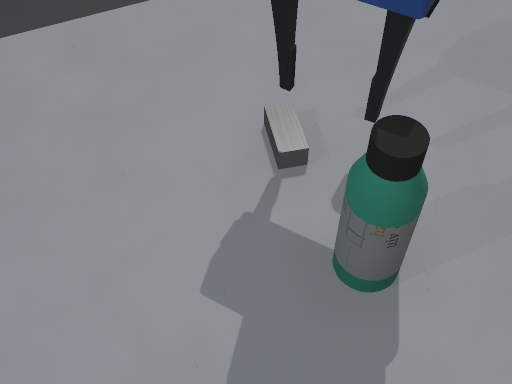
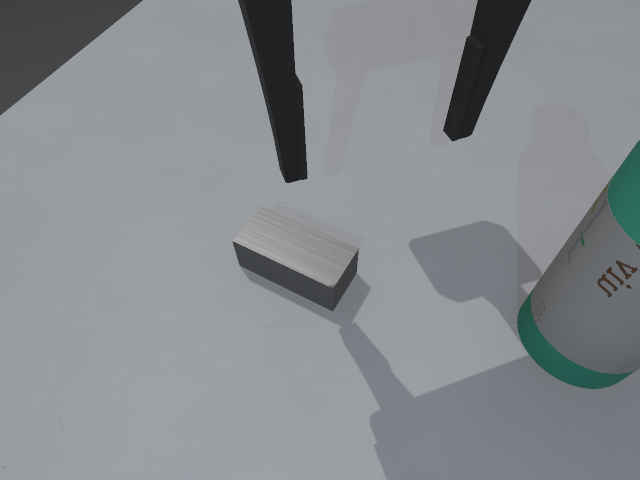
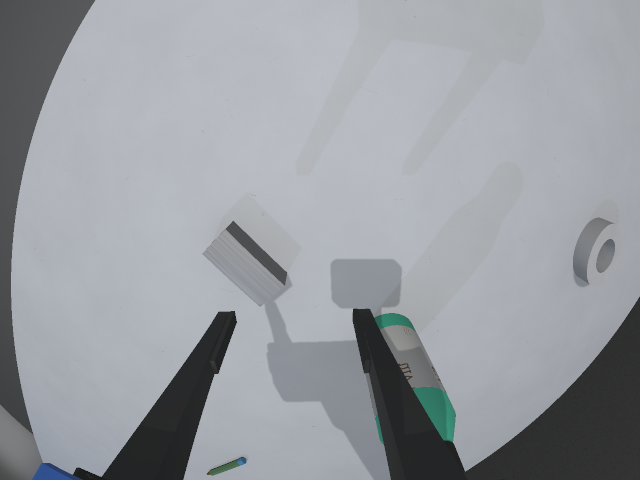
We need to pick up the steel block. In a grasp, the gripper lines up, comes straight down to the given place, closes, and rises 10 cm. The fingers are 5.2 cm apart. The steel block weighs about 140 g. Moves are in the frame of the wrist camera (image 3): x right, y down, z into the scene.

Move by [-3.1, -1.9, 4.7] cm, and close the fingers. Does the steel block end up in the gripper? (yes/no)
yes

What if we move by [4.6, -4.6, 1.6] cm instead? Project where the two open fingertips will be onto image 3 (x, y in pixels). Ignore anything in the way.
[338, 216] and [438, 214]

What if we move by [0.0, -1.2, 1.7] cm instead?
[244, 283] and [349, 281]

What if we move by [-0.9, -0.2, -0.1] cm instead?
[216, 310] and [331, 309]
